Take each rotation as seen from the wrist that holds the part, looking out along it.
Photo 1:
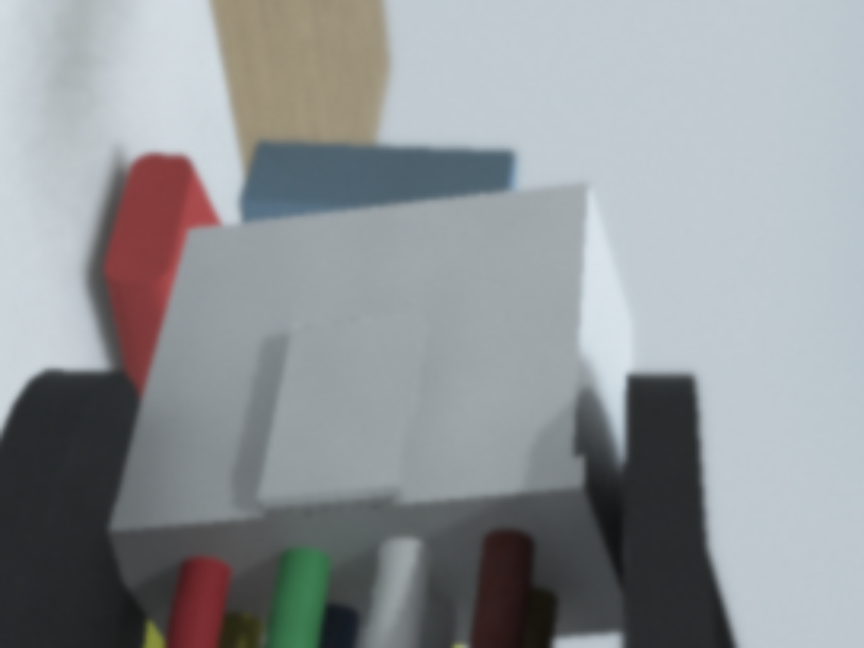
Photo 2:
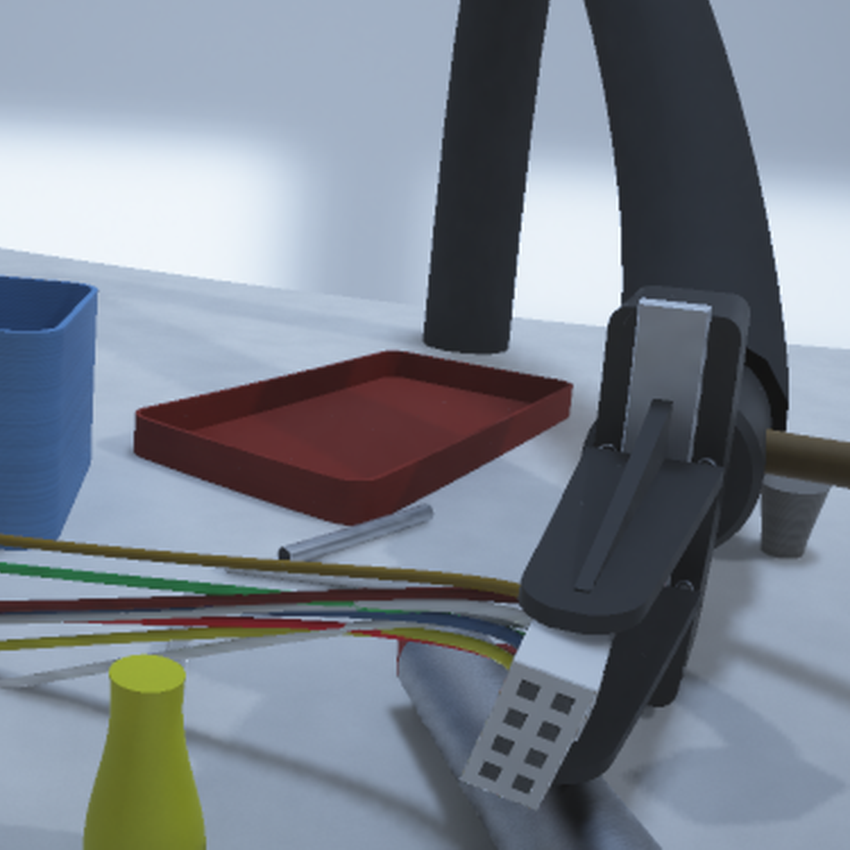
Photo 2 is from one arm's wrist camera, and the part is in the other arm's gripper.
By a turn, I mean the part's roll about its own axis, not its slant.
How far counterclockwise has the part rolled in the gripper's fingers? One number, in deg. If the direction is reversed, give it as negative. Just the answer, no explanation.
12.1
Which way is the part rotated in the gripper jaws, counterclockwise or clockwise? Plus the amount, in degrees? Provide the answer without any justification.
counterclockwise, 12.1°
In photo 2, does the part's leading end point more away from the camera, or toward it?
toward
